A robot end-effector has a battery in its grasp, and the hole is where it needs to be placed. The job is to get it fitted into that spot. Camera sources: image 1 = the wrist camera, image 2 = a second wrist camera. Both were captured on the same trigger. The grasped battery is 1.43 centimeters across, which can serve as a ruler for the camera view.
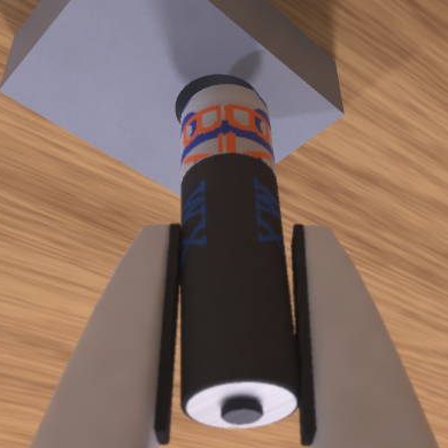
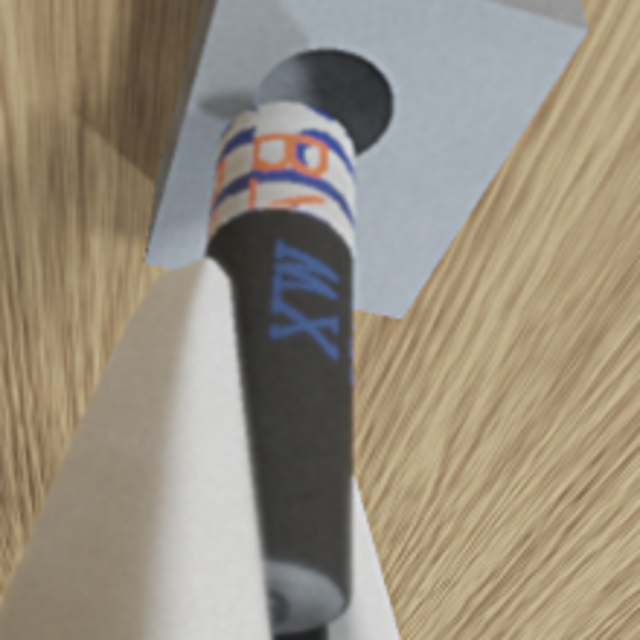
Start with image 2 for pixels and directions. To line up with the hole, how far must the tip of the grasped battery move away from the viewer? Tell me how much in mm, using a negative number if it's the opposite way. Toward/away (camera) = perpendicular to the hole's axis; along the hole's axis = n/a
-0.8

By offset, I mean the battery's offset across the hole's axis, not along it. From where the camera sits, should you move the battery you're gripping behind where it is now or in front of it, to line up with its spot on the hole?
In front

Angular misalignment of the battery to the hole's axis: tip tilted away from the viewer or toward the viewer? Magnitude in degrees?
1° away

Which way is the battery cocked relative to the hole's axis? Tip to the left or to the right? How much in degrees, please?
2° right

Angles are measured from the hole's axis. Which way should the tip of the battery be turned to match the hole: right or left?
Left
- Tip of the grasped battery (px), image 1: [225, 118]
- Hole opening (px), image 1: [219, 110]
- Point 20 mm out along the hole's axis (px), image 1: [219, 197]
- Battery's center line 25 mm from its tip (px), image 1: [232, 239]
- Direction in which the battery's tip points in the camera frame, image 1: [-0.05, -0.82, 0.58]
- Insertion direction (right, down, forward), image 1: [-0.02, -0.83, 0.56]
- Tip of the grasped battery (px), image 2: [285, 157]
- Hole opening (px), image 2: [323, 109]
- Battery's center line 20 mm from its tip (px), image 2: [276, 300]
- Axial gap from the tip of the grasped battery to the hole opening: 6.6 mm
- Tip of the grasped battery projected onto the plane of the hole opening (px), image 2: [286, 115]
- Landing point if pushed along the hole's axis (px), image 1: [224, 91]

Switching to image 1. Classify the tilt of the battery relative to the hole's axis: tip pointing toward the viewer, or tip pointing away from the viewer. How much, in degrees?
1° away
